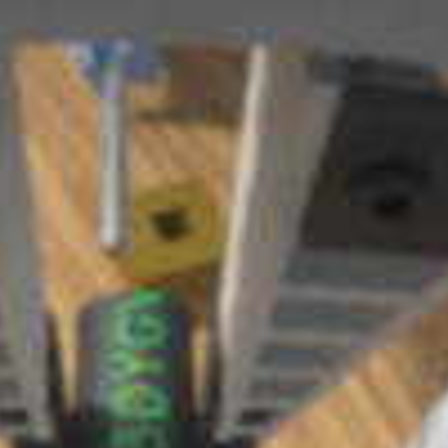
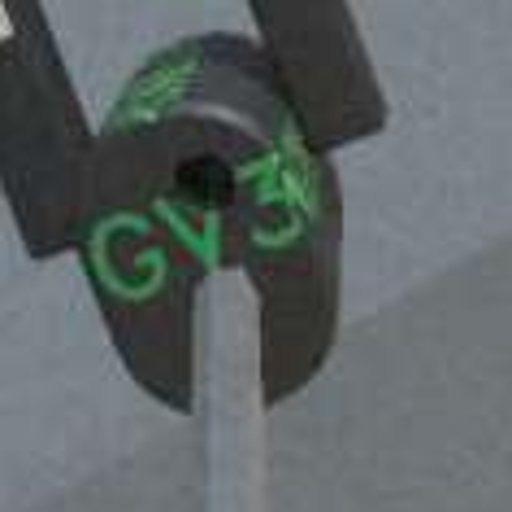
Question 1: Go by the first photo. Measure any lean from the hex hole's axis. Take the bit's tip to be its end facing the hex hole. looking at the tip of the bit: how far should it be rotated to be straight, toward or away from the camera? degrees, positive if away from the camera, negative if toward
+9°
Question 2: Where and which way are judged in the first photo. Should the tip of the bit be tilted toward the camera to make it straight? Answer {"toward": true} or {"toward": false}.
{"toward": false}
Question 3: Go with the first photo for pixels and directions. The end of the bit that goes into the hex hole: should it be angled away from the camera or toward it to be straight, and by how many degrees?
Away from the camera, 9°
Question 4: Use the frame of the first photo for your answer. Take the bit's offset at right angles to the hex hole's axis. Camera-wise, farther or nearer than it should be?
Farther
